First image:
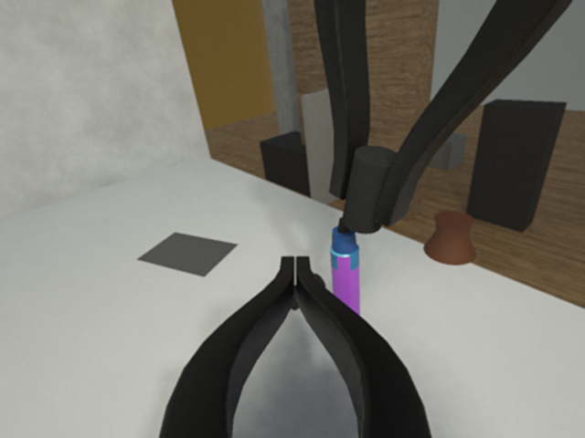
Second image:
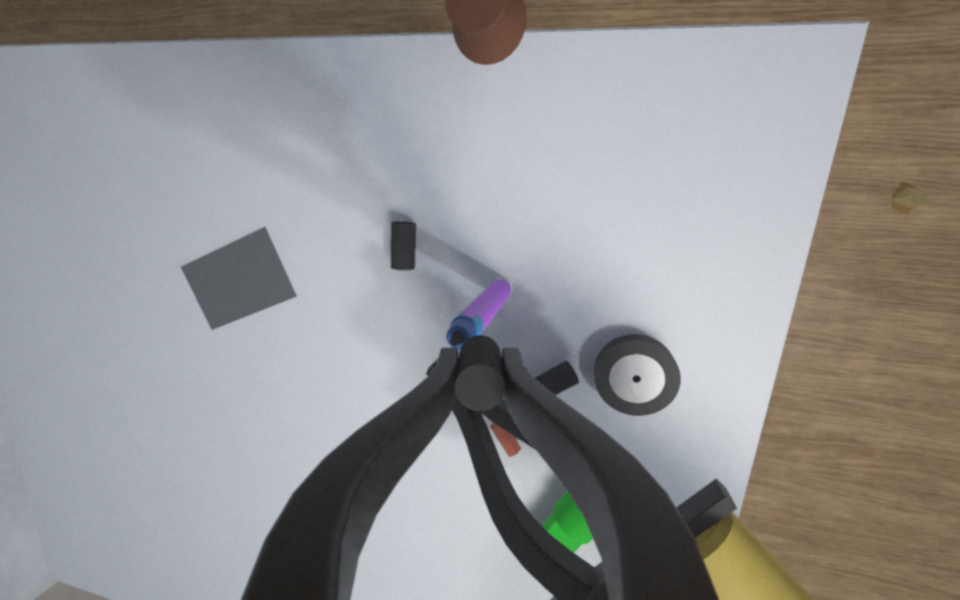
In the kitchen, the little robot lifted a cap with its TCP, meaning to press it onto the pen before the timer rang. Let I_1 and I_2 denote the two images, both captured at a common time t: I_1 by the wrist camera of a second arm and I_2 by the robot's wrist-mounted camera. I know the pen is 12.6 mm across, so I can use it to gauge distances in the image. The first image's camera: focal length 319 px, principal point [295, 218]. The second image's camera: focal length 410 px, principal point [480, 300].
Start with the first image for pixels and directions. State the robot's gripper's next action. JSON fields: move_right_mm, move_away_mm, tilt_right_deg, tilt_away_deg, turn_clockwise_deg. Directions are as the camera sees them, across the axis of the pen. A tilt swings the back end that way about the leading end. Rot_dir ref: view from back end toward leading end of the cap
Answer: {"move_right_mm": -8.4, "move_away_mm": 10.3, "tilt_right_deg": -11, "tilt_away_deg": 8, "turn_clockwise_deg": 0}
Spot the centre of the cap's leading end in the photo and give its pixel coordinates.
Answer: [361, 221]
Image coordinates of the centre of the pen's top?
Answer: [343, 218]
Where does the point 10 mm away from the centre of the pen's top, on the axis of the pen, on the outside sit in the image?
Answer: [342, 200]
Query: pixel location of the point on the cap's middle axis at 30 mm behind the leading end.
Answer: [376, 161]
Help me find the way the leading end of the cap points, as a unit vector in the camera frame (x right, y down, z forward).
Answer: [-0.06, 0.78, 0.62]
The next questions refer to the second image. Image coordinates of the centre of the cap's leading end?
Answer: [480, 354]
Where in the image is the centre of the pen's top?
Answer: [453, 342]
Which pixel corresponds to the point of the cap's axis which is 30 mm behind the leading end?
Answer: [480, 385]
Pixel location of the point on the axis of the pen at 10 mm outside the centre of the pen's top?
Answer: [446, 350]
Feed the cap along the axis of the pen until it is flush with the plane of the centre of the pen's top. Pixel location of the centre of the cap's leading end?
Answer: [482, 350]
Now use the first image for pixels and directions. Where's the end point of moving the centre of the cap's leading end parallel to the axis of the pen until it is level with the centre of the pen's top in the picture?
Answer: [361, 229]
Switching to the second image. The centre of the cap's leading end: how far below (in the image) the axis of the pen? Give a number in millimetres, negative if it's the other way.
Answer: 2.7
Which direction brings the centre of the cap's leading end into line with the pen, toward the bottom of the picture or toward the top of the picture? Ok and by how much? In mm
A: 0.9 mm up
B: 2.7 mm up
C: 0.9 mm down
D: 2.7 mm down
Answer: B
